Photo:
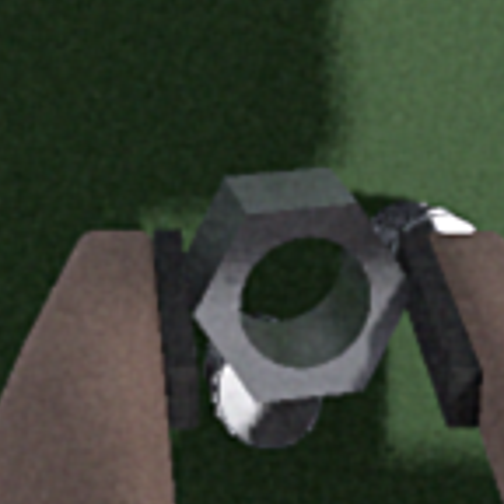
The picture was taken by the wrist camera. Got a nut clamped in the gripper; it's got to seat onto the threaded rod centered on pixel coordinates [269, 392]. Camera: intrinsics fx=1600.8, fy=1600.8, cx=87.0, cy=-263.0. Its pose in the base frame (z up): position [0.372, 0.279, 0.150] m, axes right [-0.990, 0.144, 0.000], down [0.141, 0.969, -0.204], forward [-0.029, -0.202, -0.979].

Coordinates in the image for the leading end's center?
(279, 259)
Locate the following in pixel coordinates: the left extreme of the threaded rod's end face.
(216, 392)
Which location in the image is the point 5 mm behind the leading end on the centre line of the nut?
(298, 291)
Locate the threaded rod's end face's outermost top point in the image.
(268, 337)
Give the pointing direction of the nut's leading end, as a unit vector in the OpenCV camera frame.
[-0.14, -0.09, 0.99]
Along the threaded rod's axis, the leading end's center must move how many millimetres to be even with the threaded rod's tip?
Unclear from nearly end-on: about 0 to 10 mm. A side view would settle it.
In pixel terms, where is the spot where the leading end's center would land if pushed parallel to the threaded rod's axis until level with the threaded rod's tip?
(267, 248)
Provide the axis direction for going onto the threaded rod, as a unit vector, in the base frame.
[0.00, 0.00, -1.00]
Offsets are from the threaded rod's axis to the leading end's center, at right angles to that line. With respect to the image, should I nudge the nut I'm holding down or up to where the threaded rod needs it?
down
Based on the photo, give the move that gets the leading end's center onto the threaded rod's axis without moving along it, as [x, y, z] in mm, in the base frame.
[1.6, 9.9, 0.0]
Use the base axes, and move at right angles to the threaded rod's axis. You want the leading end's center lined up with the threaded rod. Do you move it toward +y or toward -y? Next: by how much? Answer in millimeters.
+y, 9.9 mm
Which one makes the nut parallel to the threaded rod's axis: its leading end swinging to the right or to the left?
right
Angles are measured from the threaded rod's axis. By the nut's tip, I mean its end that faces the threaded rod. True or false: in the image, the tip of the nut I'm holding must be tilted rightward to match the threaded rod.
True
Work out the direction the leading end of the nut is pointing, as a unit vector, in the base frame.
[0.09, -0.31, -0.95]
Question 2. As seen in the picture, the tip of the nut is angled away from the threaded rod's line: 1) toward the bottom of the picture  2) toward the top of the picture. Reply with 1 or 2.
2
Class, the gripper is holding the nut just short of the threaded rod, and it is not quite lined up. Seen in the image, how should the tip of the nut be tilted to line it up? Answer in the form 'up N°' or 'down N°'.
down 17.0°
